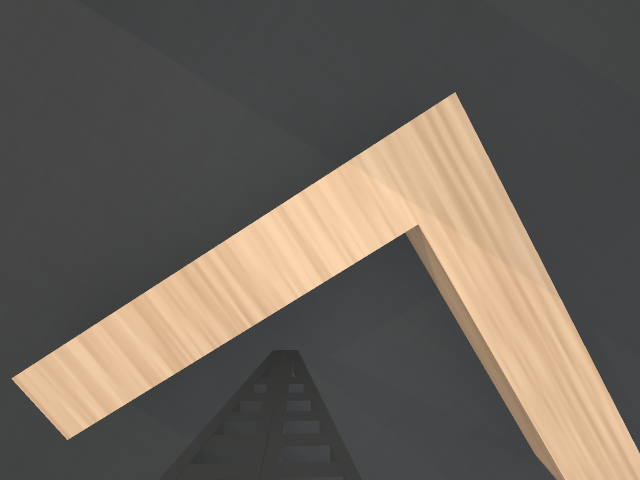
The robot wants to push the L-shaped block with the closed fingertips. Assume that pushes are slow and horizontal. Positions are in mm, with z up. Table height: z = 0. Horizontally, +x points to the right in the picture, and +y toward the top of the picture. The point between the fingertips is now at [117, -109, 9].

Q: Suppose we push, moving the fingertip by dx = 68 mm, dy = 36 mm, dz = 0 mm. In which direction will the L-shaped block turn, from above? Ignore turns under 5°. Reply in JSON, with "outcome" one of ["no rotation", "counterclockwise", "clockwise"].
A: {"outcome": "no rotation"}
